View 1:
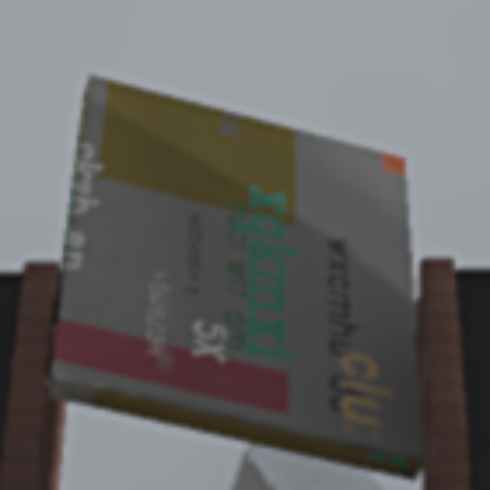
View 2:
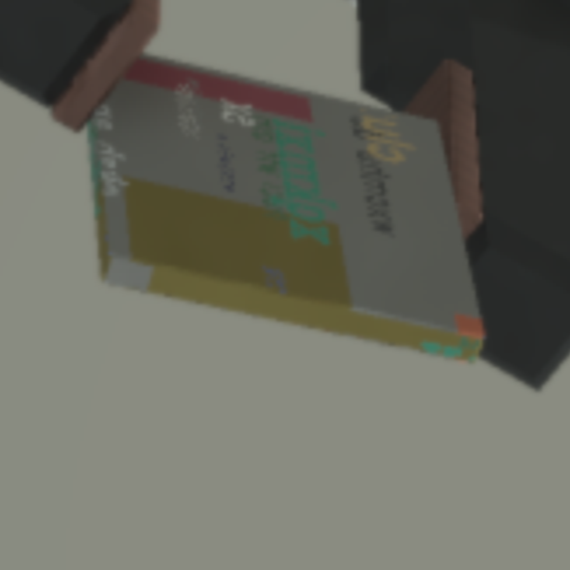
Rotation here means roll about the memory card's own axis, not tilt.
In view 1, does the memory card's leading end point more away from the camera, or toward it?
away

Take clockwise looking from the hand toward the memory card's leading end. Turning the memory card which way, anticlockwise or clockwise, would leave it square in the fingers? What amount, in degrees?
anticlockwise, 19°

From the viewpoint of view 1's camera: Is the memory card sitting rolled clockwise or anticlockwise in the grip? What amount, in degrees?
clockwise, 19°

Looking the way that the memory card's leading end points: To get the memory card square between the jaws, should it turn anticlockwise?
yes
